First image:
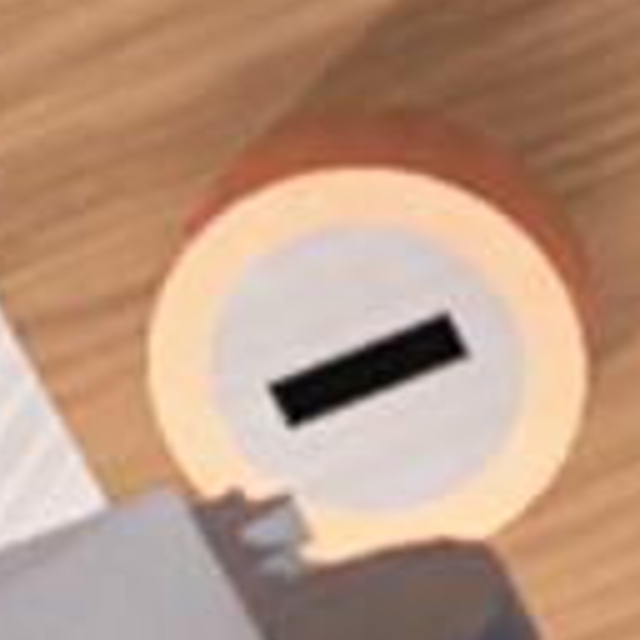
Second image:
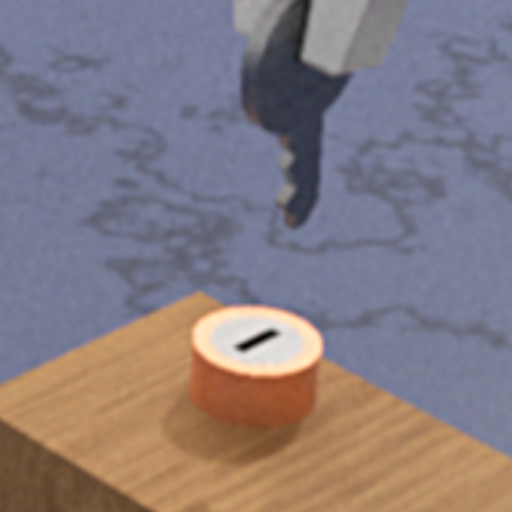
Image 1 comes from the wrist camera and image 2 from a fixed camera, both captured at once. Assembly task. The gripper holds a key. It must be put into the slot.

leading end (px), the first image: [223, 518]
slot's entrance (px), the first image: [368, 370]
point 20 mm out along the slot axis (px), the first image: [326, 535]
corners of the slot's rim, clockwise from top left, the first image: [264, 384], [448, 309], [472, 356], [289, 431]
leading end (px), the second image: [294, 224]
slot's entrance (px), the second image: [257, 340]
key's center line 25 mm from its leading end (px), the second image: [301, 88]
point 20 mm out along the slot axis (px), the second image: [267, 225]
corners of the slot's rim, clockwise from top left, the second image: [231, 347], [271, 327], [283, 333], [243, 353]
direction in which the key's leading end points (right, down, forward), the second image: [-0.03, 0.88, 0.48]
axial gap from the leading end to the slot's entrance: 20.1 mm
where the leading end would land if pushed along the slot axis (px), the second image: [284, 339]
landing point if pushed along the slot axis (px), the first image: [276, 353]
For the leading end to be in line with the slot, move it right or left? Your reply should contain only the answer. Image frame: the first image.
right
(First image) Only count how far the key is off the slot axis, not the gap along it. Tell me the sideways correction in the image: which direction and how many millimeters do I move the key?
Right, 4.3 mm
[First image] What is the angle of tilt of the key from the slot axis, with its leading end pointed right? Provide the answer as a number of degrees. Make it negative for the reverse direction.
-3
